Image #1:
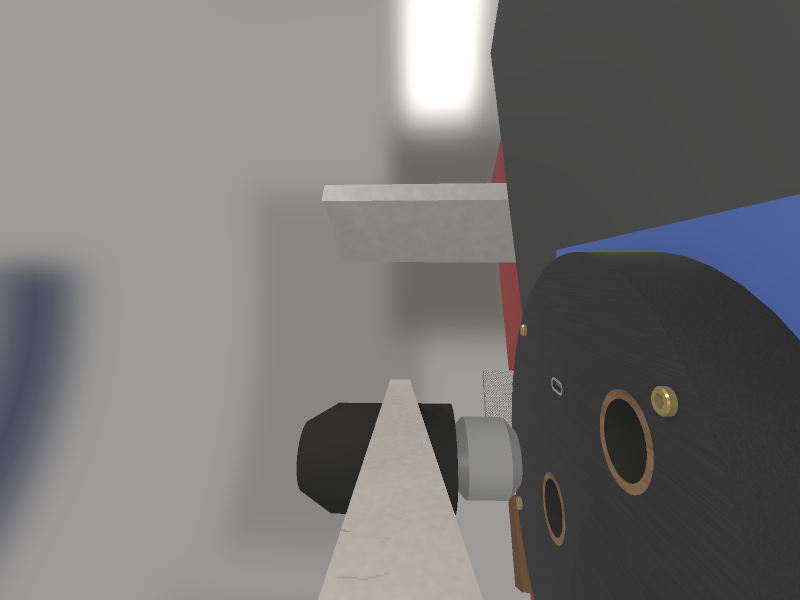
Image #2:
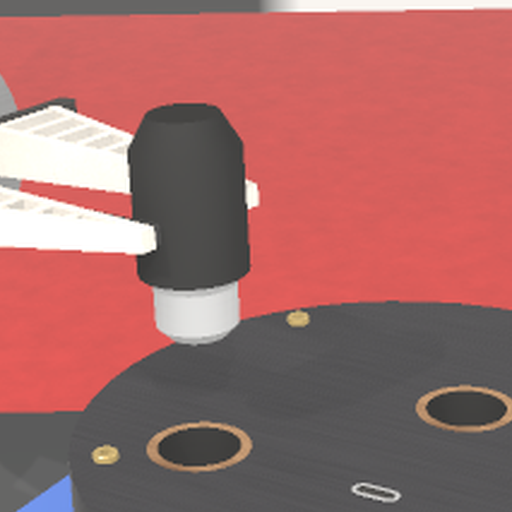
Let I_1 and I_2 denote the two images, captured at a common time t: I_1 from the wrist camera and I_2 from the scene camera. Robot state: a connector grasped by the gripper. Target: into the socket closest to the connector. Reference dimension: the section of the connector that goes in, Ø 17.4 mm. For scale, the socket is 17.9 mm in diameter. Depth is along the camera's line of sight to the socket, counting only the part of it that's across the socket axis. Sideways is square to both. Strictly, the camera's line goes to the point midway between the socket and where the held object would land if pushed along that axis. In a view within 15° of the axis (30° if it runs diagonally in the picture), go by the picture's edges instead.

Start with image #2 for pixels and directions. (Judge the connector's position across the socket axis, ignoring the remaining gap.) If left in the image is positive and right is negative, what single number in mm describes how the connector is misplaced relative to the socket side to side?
-1.1 mm
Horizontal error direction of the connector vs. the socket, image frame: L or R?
R
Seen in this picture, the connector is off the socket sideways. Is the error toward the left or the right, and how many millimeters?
Toward the right, 1.1 mm
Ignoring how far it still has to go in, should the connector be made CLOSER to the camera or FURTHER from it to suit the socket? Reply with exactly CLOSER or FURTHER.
CLOSER
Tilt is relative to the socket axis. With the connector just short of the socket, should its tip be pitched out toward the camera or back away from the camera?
Back away from the camera
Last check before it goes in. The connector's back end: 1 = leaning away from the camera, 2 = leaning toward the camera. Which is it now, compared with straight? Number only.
1
